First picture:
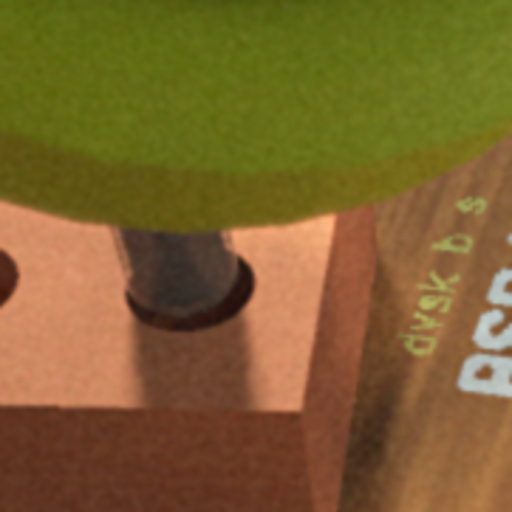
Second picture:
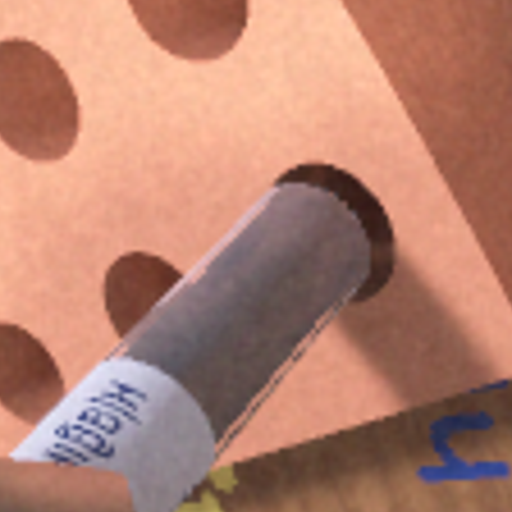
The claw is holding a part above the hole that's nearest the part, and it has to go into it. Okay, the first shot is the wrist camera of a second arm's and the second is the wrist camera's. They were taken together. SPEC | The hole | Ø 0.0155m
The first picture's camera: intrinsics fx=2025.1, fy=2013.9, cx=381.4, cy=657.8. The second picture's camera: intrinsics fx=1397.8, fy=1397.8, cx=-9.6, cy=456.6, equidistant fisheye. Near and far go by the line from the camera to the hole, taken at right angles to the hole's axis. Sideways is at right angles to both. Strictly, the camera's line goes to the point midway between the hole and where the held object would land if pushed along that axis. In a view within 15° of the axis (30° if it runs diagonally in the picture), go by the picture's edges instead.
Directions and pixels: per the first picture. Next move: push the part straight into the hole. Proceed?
No. Tilt the part's tail end 3 degrees right and 8 degrees to the far side, pivoting on its leading end. Then guide it straight in.
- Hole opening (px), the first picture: (190, 287)
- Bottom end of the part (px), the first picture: (183, 277)
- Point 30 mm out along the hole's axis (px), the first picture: (150, 72)
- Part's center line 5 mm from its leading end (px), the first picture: (175, 248)
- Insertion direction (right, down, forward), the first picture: [0.07, 0.62, 0.78]
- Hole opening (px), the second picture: (329, 234)
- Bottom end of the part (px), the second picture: (316, 235)
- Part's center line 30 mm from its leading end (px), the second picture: (159, 411)
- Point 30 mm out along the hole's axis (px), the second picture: (150, 367)
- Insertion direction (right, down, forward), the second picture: [0.67, -0.49, 0.55]
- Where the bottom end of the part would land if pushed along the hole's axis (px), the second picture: (321, 231)
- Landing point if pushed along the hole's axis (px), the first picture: (184, 284)
